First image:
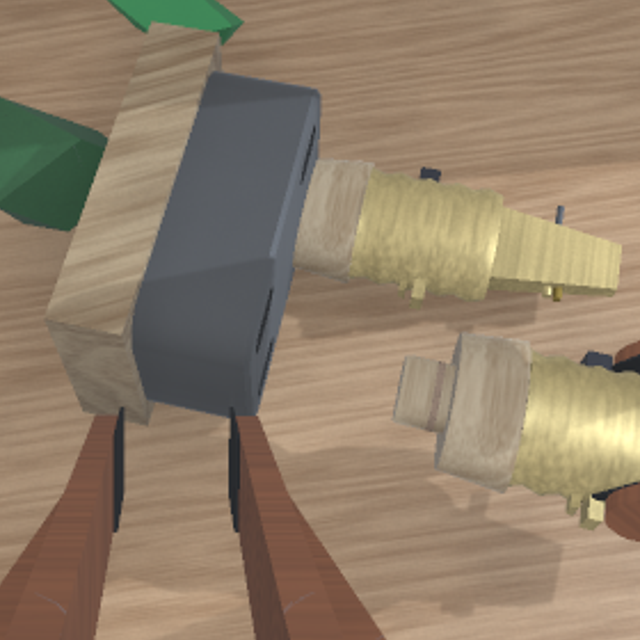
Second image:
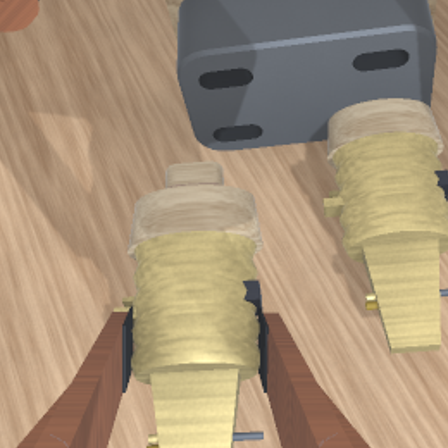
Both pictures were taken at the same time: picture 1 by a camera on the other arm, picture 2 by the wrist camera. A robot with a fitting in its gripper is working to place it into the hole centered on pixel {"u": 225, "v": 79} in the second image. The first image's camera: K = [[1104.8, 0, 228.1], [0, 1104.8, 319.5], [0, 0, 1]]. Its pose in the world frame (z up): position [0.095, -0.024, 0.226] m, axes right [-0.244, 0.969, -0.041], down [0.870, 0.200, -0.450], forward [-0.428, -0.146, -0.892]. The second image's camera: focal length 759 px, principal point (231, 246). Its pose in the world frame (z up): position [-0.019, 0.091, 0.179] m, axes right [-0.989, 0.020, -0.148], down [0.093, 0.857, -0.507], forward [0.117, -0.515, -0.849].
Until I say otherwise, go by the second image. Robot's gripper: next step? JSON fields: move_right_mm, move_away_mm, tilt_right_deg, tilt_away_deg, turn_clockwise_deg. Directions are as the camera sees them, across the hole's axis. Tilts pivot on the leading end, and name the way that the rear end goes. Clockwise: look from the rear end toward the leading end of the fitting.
{"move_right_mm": 8.0, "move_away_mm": -1.5, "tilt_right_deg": -1, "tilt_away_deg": -4, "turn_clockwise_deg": -3}
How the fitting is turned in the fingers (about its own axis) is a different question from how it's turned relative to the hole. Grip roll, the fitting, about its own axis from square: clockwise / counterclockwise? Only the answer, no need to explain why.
Counterclockwise
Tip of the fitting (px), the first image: (399, 387)
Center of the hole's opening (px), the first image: (264, 319)
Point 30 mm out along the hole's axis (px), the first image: (417, 351)
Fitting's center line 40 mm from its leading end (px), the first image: (611, 438)
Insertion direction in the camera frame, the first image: [-0.97, -0.20, 0.15]
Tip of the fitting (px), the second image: (194, 169)
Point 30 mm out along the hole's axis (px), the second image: (227, 171)
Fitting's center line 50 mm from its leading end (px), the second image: (195, 367)
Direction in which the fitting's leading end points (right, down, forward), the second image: [-0.03, -0.89, 0.46]
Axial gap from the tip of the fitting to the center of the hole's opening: 28 mm
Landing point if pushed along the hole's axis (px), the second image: (195, 83)
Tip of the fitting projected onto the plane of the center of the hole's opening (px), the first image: (254, 357)
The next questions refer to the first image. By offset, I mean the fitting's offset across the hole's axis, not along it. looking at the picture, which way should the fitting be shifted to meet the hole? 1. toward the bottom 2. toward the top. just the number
2
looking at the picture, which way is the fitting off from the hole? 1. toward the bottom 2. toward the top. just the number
1
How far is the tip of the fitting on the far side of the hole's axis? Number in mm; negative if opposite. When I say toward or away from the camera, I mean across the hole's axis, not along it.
-3
